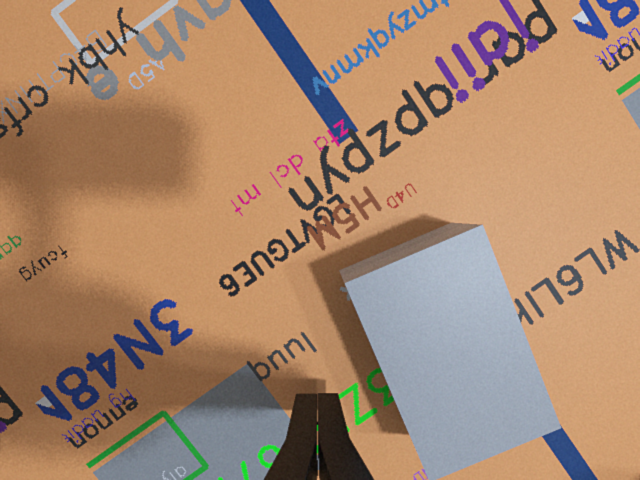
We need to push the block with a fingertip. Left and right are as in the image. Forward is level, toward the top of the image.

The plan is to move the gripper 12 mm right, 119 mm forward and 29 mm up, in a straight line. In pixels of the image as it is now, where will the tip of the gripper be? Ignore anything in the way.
(352, 115)

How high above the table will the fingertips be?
40 mm

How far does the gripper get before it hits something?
About 46 mm

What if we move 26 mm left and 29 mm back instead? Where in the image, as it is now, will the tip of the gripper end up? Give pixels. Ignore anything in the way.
(259, 471)

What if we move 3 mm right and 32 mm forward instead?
(324, 339)
